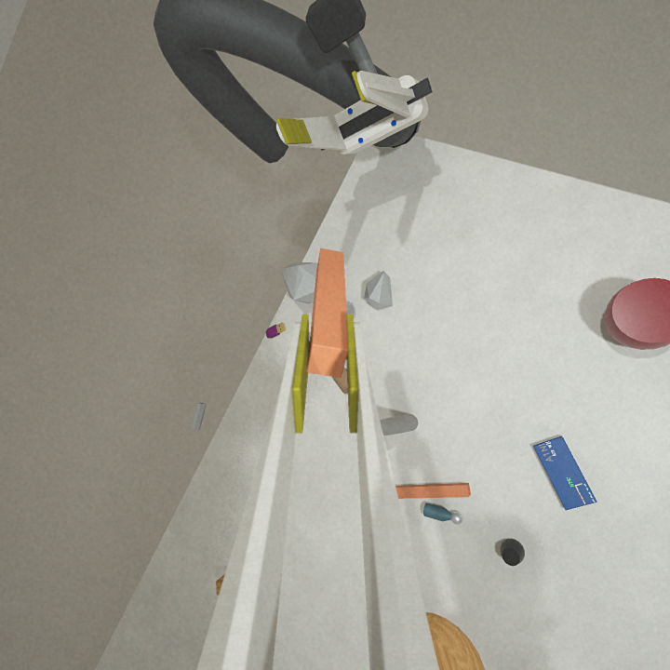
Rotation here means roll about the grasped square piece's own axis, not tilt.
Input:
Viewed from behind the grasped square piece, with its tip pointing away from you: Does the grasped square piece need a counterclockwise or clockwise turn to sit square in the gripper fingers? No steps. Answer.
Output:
Counterclockwise
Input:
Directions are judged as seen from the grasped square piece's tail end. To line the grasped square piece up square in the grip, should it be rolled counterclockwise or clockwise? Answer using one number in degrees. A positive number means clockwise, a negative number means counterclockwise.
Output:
-11
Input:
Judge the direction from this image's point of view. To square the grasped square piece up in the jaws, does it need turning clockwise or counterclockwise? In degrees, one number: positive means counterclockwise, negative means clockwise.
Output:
+11
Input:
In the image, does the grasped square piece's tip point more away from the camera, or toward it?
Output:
Away
